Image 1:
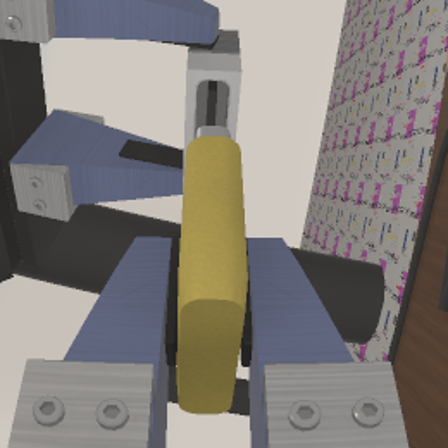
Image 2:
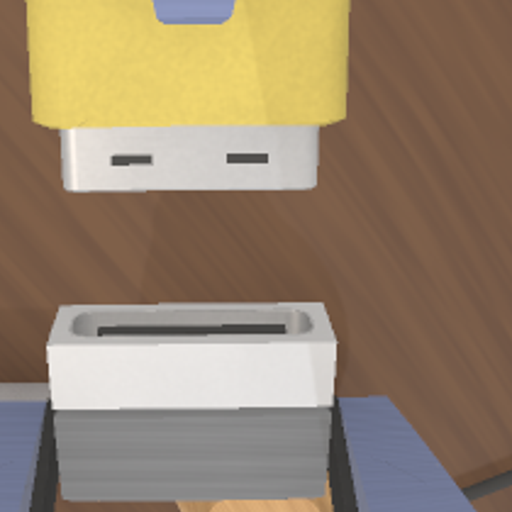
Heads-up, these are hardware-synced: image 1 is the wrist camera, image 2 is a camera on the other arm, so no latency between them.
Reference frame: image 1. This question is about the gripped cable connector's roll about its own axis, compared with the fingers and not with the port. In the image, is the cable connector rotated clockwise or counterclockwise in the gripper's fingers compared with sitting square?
clockwise
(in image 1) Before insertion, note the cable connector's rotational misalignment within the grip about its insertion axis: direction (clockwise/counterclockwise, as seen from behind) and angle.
Clockwise, 3°
